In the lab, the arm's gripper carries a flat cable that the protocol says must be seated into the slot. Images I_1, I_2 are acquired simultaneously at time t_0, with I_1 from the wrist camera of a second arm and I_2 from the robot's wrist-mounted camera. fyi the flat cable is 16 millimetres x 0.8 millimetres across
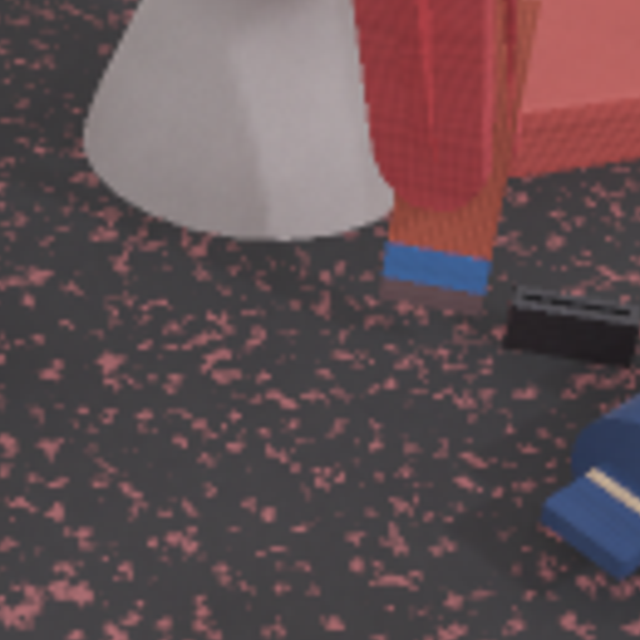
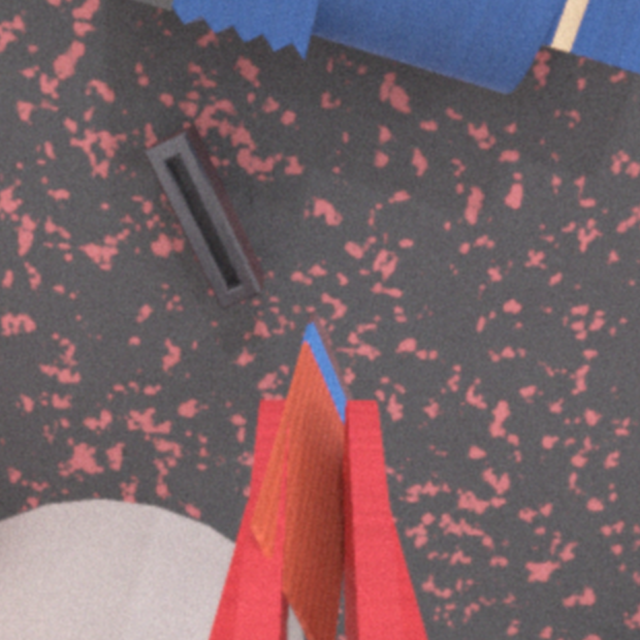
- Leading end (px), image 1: (429, 306)
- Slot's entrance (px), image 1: (577, 303)
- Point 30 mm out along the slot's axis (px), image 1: (617, 140)
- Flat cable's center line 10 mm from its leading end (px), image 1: (439, 250)
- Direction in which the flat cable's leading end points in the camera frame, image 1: [-0.14, 0.81, 0.58]
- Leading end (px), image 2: (336, 368)
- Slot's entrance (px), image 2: (204, 225)
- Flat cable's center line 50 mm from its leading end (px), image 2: (293, 596)
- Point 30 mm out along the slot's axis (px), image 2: (170, 295)
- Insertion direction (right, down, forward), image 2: [0.01, -0.45, 0.89]
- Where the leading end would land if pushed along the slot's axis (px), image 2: (336, 368)
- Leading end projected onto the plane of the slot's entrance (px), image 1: (429, 307)
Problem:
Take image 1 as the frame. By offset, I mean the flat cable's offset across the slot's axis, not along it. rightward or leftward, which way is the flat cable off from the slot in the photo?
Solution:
leftward
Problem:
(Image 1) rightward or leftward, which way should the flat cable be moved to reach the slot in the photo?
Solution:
rightward
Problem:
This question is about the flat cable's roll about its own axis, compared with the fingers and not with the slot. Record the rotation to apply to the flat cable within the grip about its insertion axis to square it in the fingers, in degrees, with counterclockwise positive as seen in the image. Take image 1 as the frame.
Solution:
-22.9°
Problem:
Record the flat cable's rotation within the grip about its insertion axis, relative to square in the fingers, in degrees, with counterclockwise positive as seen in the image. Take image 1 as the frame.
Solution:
+22.9°
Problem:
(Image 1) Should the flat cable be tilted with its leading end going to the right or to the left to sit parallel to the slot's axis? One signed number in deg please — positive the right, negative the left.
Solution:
0.0
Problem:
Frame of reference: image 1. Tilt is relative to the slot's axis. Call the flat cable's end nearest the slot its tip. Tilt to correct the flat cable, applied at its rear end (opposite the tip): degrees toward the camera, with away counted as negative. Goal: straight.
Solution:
5.6°
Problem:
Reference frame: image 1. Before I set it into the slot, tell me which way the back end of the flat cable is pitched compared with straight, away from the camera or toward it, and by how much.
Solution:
Away from the camera by 5.6°
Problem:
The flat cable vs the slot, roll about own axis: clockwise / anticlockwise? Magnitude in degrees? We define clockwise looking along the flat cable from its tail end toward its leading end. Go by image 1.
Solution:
Clockwise, 1.4°
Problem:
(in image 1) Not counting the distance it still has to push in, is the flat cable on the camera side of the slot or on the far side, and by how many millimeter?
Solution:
On the camera side, 9.0 mm.
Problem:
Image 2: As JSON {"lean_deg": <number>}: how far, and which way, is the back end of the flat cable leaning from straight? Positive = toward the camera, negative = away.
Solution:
{"lean_deg": -2.7}
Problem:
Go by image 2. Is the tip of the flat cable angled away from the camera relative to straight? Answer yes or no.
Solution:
no
